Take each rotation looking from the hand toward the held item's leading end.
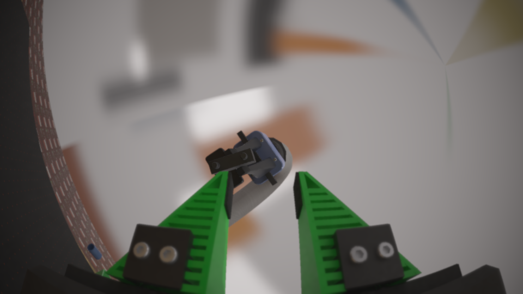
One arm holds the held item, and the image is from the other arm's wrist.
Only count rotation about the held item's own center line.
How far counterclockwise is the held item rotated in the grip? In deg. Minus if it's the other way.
16
